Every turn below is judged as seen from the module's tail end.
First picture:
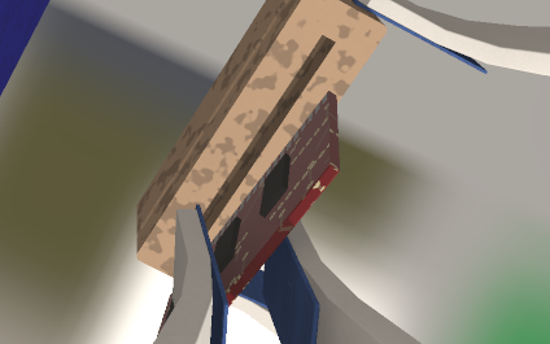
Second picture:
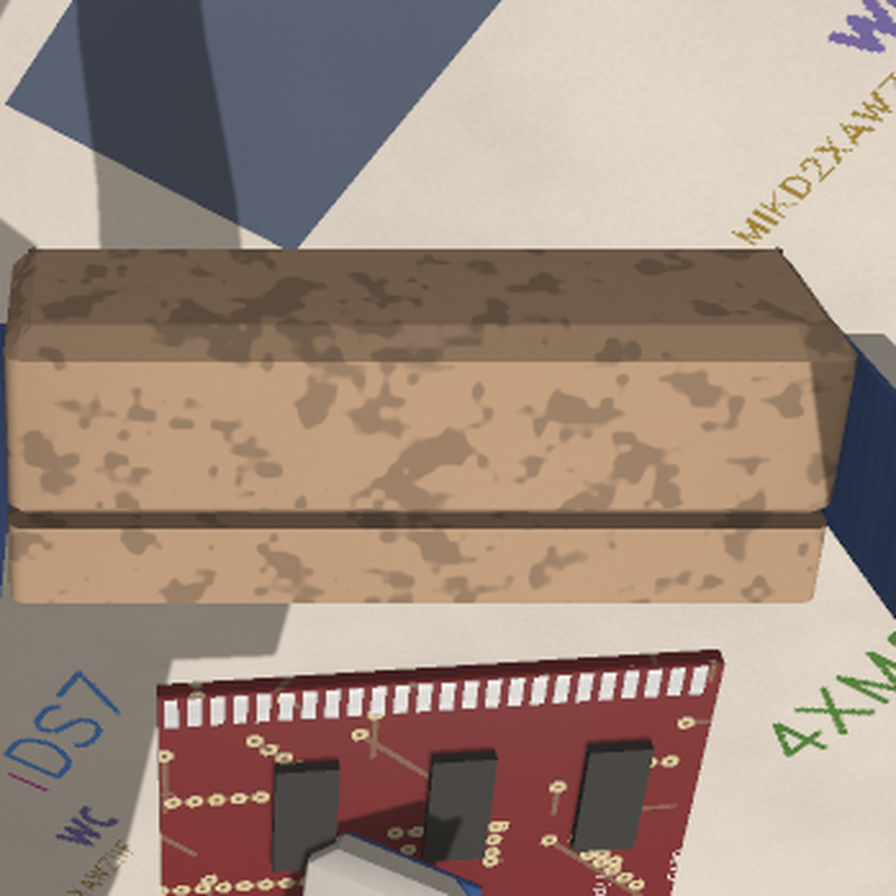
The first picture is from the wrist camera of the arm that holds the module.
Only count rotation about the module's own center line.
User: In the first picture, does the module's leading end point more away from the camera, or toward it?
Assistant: away
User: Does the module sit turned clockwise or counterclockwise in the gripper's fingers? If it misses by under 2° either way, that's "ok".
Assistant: clockwise
